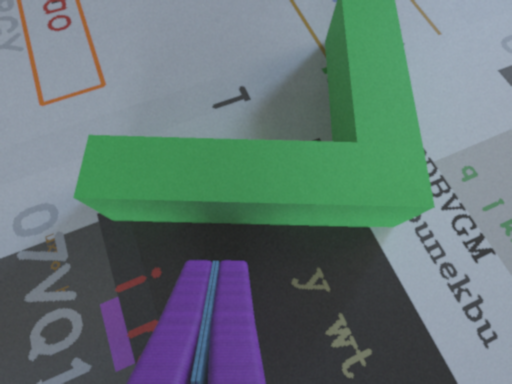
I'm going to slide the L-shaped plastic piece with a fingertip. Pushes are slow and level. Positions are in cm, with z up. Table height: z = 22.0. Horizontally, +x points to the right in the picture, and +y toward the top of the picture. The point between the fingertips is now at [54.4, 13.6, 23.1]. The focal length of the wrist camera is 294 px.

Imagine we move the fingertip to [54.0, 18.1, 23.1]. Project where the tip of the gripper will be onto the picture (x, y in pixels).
[210, 160]

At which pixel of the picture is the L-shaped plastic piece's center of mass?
[302, 140]

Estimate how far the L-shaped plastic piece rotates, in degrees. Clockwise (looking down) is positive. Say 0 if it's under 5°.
20
